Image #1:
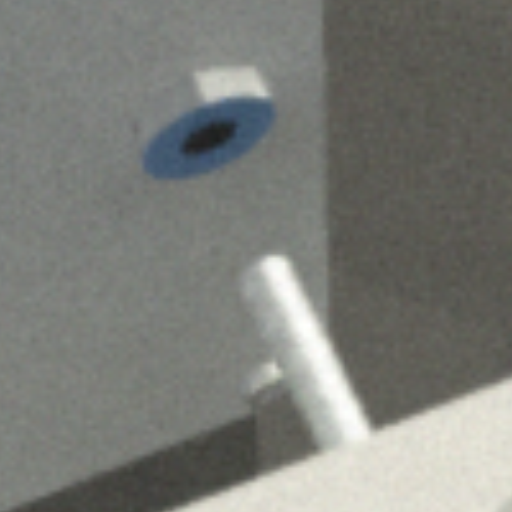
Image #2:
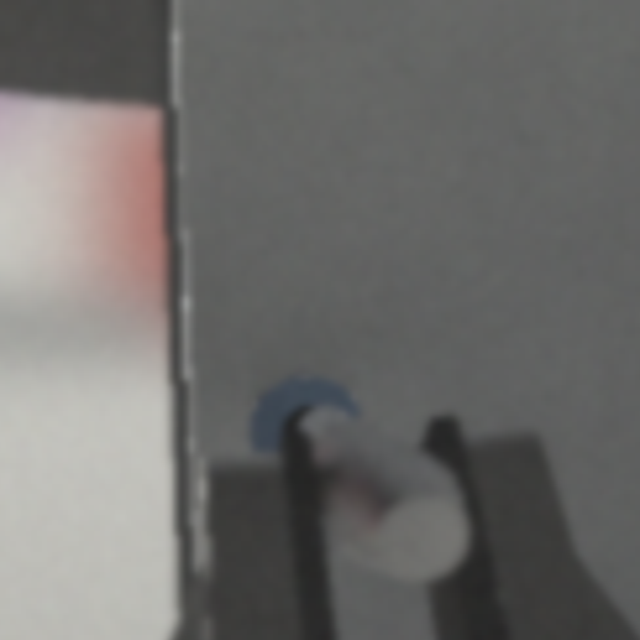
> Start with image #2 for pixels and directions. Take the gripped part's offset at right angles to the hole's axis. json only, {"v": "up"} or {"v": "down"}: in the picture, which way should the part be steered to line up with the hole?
{"v": "down"}
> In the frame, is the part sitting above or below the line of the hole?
Above
